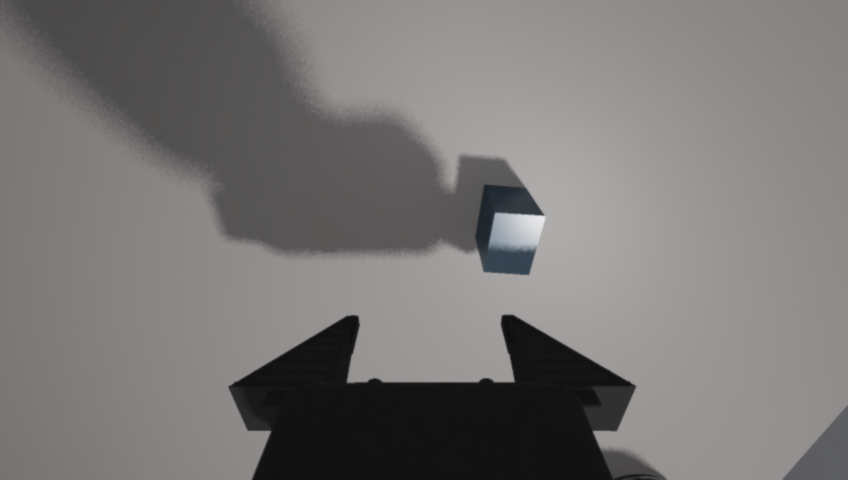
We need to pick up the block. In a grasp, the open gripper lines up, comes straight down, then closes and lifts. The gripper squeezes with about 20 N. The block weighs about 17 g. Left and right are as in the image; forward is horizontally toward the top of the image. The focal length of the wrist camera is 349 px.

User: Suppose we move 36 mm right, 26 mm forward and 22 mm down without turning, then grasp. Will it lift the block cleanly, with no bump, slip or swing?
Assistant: Yes.
